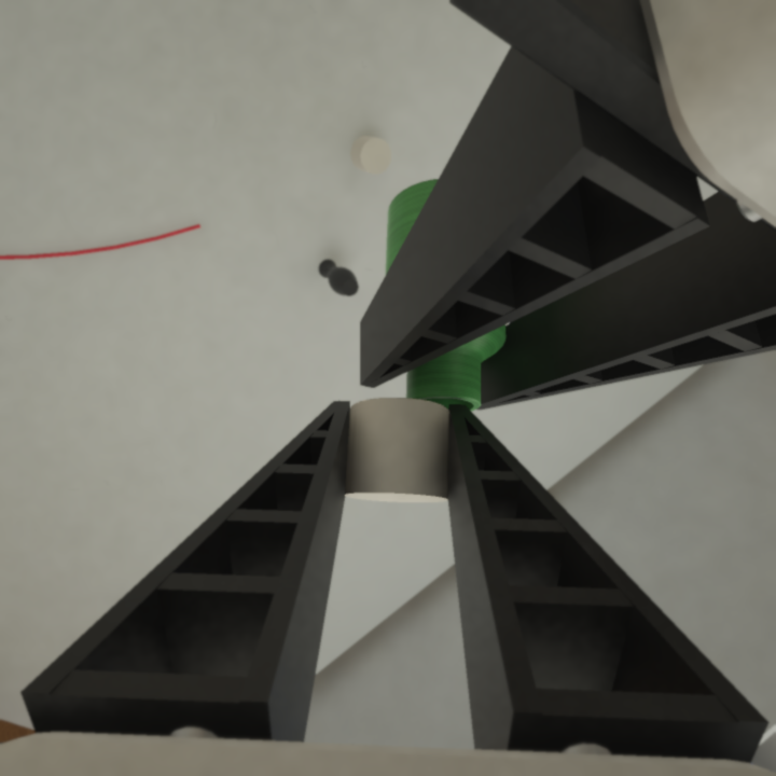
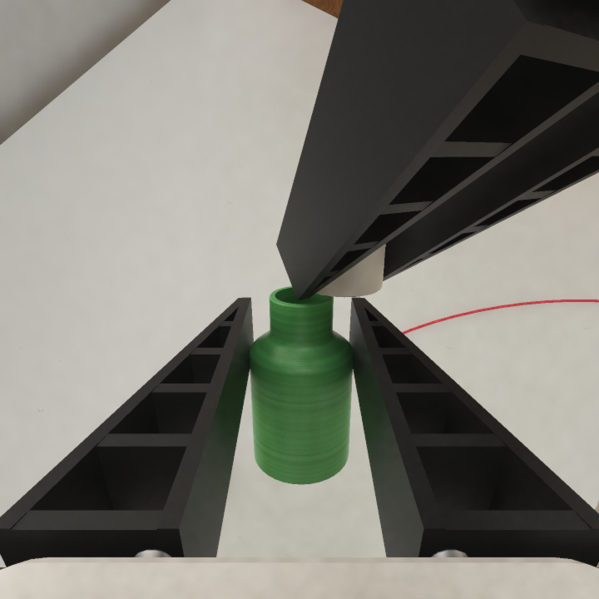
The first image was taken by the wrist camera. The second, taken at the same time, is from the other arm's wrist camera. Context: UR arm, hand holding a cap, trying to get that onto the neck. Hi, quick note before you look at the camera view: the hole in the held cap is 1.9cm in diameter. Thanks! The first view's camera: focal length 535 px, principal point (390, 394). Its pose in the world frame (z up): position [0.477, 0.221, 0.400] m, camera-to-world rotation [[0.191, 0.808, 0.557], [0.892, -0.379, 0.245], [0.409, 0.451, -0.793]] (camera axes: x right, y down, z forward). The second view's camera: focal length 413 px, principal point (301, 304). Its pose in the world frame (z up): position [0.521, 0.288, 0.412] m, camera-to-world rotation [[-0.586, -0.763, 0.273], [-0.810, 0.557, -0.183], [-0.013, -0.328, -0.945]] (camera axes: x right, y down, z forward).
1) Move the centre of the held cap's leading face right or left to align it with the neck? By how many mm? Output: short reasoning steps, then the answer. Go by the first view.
Leading end at (399, 410), neck at (443, 406)
Gap along the axis ≈ 2.5 mm
Pushed straight on, it lands at (400, 399)
Its miss has a component of 43.1 px left
Scale that way ≈ 4.11 px/mm
Offset = 43.1 / 4.11 = 10.5 mm
Answer: right, 10.5 mm
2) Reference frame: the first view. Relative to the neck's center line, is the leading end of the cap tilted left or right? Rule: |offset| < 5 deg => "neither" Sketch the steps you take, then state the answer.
Leading end at (399, 410)
20 mm back along its center line: (396, 495)
If it were straight, that would be at (397, 495)
The difference has a component of 0.9 px left
At about 4.37 px/mm, that's 0.9 / 4.37 = 0.2 mm
Its back end leans asin(0.2 / 20) = 1° that way, so its leading end points right
Answer: neither
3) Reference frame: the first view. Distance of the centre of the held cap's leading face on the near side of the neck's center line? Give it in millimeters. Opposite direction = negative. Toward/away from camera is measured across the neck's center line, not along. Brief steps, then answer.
The first view: leading end at (399, 410), neck at (443, 406)
The second view: leading end at (340, 284), neck at (301, 295)
Let g be the gap along the axis, d the offset away from the first view's camera, and s the offset to the right in the first view
s ≈ -10.5 mm
In the first view it looks 1.1 mm out along the axis: 0.97 g + 0.25 d + 0.01 s = 1.1
In the second view it looks 11.5 mm across the axis (right is positive): -0.58 d - 0.81 s = 11.5
Solving: g = 2.6 mm, d = -5.2 mm
Answer: 5.2
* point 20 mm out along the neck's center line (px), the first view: (442, 487)
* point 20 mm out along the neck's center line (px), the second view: (301, 225)
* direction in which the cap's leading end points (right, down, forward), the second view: [-0.01, 0.94, 0.34]
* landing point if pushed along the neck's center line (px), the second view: (340, 292)
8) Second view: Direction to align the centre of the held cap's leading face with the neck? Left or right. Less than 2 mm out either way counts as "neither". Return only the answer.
left
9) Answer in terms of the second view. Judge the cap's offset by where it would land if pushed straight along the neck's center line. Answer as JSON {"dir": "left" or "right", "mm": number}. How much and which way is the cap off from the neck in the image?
{"dir": "right", "mm": 11.4}
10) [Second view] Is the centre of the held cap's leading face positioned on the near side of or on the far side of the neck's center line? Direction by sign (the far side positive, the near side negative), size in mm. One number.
2.6
